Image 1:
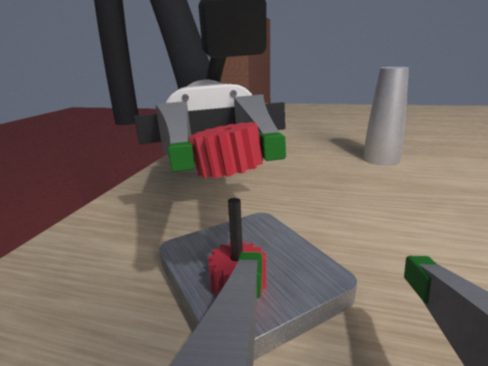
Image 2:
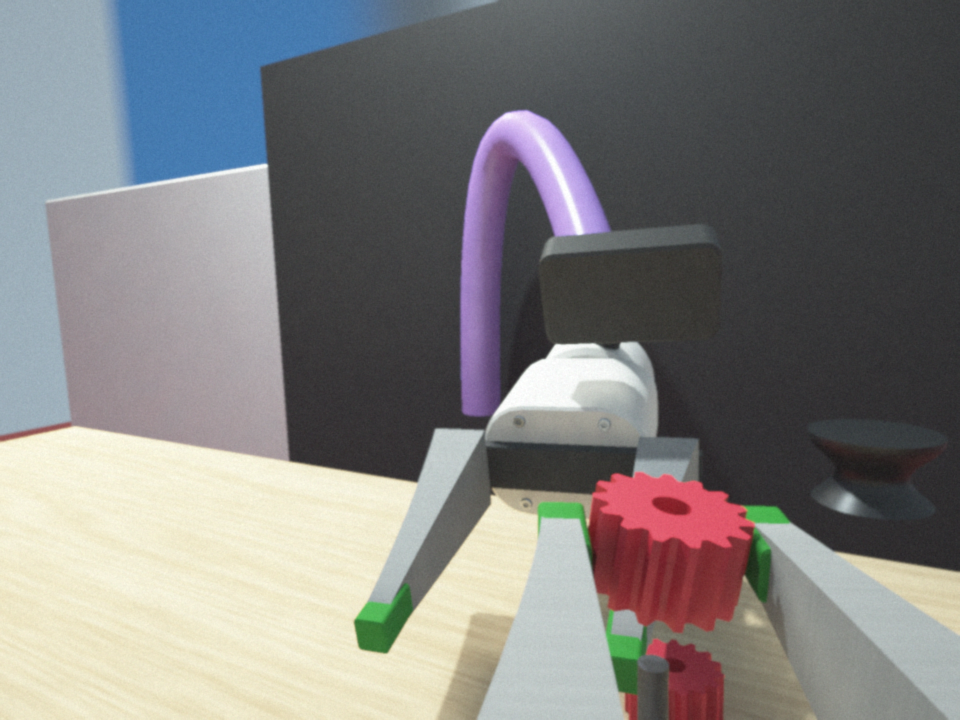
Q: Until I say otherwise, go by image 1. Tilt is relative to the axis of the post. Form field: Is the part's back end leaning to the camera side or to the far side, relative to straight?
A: The back end leans 6° to the far side.
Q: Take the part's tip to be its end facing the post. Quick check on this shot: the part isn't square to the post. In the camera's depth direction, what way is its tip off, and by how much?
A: Toward the camera, 6°
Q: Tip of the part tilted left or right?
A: Right
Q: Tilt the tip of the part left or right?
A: Left
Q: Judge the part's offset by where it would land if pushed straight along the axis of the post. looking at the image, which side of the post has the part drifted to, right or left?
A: left
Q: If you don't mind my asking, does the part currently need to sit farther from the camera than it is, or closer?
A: farther
